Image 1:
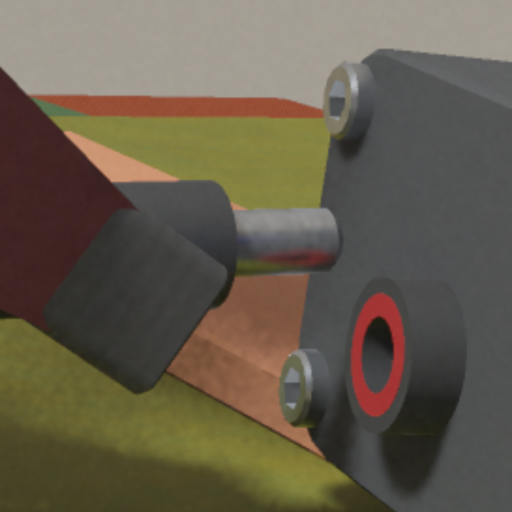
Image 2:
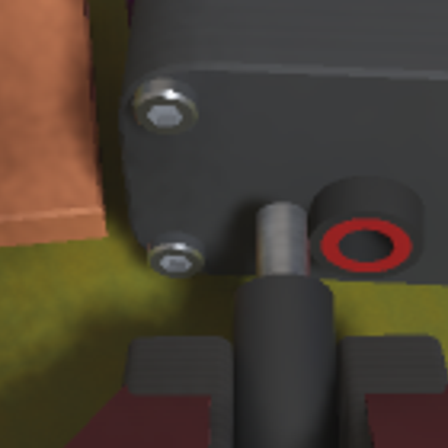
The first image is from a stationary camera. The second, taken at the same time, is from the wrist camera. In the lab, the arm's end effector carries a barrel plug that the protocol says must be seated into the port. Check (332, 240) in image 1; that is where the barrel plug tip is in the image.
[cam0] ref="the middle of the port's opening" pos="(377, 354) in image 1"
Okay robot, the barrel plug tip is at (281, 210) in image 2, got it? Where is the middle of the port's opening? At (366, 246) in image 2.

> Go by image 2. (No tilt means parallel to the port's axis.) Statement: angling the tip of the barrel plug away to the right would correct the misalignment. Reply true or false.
true
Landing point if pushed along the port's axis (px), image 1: (346, 241)
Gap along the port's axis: 1.2 mm
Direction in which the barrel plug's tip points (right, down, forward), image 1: [0.82, -0.01, 0.57]
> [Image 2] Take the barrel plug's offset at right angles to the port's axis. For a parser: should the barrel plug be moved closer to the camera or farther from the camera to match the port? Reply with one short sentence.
It should be moved farther from the camera.
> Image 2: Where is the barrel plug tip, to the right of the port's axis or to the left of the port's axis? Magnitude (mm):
Left, 9.4 mm
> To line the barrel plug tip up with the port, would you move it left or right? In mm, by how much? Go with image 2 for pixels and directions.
Right, 9.4 mm
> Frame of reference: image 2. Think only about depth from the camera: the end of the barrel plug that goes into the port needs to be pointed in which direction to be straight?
Away from the camera
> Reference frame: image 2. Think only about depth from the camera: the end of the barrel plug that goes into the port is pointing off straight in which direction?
Toward the camera
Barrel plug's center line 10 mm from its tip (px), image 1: (221, 244)
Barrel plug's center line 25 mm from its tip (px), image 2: (285, 421)
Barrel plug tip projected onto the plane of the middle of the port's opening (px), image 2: (282, 201)
